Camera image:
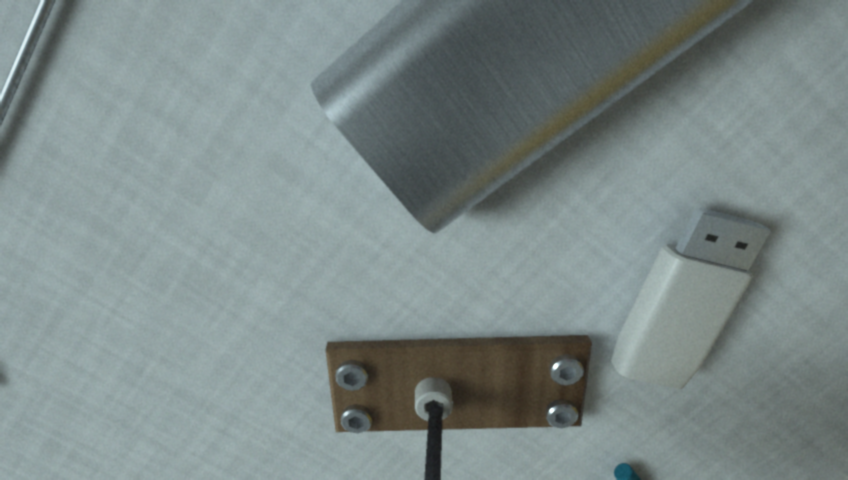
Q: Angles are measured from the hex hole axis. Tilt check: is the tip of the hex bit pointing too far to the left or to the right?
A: right
